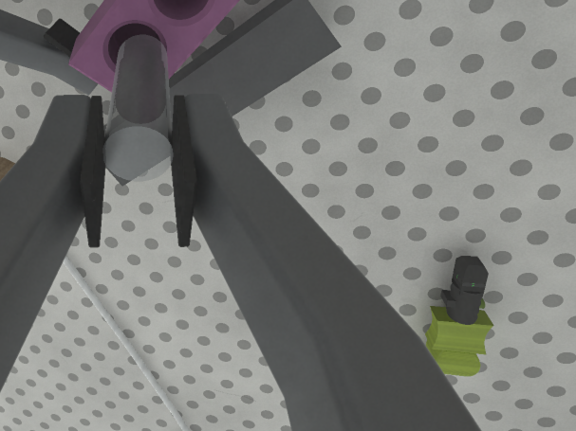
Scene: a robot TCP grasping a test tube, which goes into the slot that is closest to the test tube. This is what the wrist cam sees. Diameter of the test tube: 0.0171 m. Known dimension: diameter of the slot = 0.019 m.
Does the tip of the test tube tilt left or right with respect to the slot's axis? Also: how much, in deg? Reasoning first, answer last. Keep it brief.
Tip at x=142, y=56
50 mm back along its center line: x=138, y=144
If it were straight, that would be at x=145, y=140
The difference has a component of 7.0 px left
At about 4.02 px/mm, that's 7.0 / 4.02 = 1.7 mm
Its tail end leans asin(1.7 / 50) = 2° that way, so its tip points right
Answer: 2° right

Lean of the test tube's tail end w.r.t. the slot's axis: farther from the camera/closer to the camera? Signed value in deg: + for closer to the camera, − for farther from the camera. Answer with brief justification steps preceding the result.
If it were straight, the test tube would be seen about 25° from end-on
It's seen about 26° from end-on
Its tail end leans 26 - 25 = 1° farther from the camera, so its tip points closer to the camera
Answer: -1

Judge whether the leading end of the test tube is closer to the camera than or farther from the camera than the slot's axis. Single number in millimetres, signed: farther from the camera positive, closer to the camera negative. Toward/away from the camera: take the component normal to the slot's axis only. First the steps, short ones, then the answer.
Tip at x=142, y=56, slot at x=134, y=50
Gap along the axis ≈ 1.6 mm
Pushed straight in, it lands at x=142, y=54
Its miss has a component of 3.6 px farther from the camera
Scale that way ≈ 2.63 px/mm
Offset = 3.6 / 2.63 = 1.4 mm
Answer: 1.4

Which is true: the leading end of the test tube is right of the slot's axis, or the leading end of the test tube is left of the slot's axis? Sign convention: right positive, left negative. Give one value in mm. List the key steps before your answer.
Tip at x=142, y=56, slot at x=134, y=50
Gap along the axis ≈ 1.6 mm
Pushed straight in, it lands at x=142, y=54
Its miss has a component of 7.5 px right
Scale that way ≈ 2.86 px/mm
Offset = 7.5 / 2.86 = 2.6 mm
Answer: 2.6
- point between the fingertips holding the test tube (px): x=138, y=128
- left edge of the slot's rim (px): x=107, y=51
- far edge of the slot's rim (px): x=135, y=75
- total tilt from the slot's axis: 2°
